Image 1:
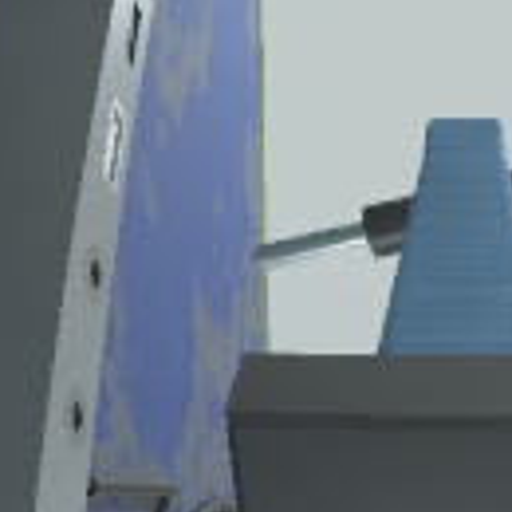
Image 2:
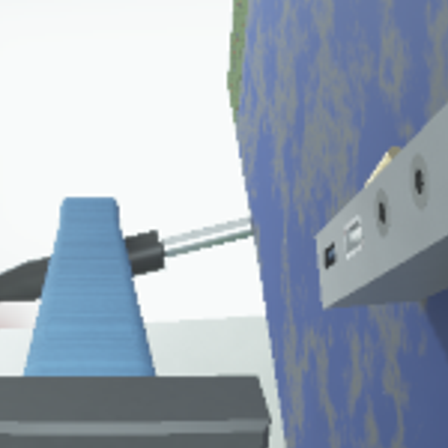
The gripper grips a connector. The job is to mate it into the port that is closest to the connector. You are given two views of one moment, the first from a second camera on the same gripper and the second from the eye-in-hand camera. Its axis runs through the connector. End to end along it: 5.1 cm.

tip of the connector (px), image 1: (255, 259)
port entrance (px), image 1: (95, 273)
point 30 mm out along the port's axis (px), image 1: (287, 268)
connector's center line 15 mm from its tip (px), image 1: (351, 237)
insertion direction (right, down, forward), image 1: [-1.00, 0.05, 0.02]
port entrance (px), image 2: (382, 212)
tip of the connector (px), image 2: (253, 225)
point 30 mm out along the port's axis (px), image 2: (229, 223)
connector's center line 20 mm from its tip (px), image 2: (151, 251)
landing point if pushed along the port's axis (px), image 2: (380, 217)
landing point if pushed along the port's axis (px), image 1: (95, 263)
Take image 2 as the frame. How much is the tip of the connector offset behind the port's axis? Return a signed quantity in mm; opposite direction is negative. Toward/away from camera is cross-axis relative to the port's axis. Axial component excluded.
1
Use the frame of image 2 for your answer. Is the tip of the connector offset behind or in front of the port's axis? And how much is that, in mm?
1 mm behind
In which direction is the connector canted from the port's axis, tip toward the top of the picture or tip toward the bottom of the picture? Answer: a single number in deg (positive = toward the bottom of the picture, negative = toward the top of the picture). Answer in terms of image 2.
-11
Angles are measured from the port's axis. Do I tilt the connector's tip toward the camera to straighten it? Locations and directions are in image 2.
No.
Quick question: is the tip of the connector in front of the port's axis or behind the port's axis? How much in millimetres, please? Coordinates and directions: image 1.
0 mm
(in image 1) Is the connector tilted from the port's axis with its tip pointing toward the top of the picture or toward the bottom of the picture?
down
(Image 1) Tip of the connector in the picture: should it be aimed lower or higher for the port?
higher
